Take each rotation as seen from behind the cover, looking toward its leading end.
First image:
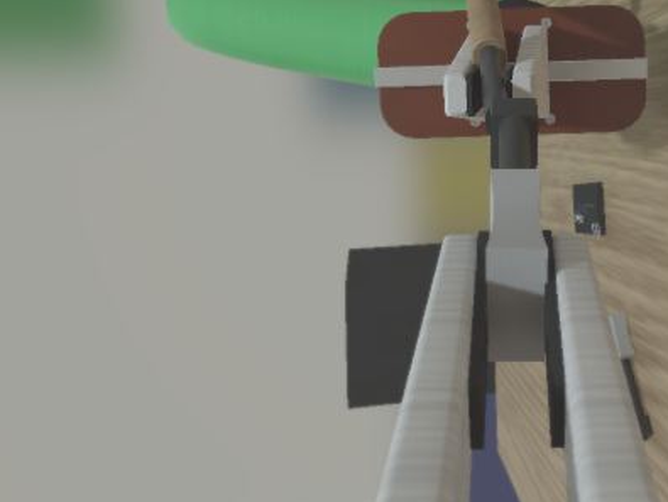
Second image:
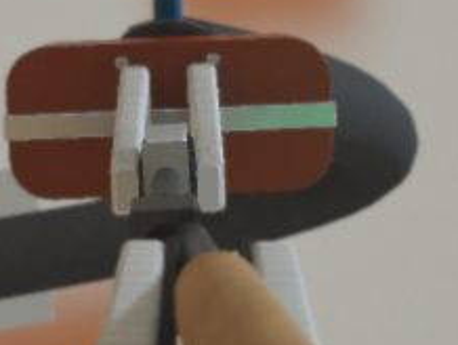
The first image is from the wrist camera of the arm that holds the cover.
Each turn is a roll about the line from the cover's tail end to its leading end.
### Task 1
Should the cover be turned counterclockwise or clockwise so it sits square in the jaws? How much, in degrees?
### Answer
1.2 deg counterclockwise
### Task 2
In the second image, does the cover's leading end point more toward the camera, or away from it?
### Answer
Toward
